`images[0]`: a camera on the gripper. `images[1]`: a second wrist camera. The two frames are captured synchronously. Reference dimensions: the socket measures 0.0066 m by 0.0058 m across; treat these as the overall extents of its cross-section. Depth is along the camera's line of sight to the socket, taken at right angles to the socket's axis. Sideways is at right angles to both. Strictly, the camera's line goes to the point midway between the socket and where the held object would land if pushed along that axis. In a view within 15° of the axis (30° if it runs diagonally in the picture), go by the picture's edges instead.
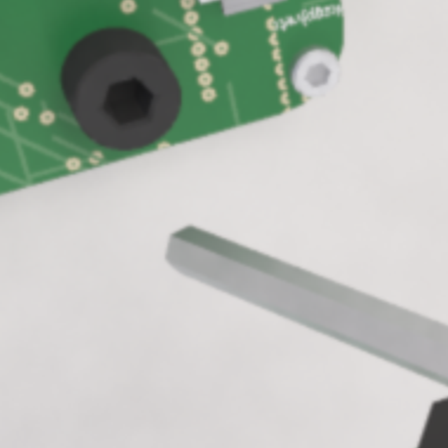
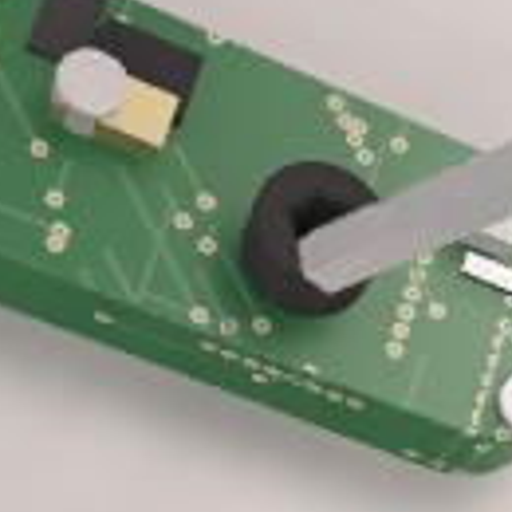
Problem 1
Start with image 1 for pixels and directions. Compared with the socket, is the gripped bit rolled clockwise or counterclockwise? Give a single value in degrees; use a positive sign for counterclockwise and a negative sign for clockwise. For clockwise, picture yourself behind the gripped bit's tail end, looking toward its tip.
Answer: -2
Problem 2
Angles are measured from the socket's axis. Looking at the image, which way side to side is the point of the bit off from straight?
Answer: Left
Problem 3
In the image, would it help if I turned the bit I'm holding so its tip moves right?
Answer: Yes
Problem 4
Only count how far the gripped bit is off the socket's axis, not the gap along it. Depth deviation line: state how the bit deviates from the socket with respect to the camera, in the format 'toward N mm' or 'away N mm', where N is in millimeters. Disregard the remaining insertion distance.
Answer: away 12 mm
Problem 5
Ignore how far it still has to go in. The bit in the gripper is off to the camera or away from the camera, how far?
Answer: Away from the camera, 12 mm.
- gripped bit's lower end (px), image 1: (182, 248)
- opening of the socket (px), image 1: (129, 103)
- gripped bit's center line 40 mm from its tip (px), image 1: (415, 343)
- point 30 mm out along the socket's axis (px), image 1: (193, 216)
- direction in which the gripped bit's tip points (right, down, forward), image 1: [-0.75, -0.28, 0.60]
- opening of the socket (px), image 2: (323, 223)
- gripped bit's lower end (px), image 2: (321, 261)
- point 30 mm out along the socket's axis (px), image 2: (396, 81)
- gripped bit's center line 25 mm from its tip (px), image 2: (505, 181)
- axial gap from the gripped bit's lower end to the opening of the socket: 17 mm
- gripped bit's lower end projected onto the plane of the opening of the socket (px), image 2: (286, 328)
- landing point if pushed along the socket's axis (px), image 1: (149, 186)
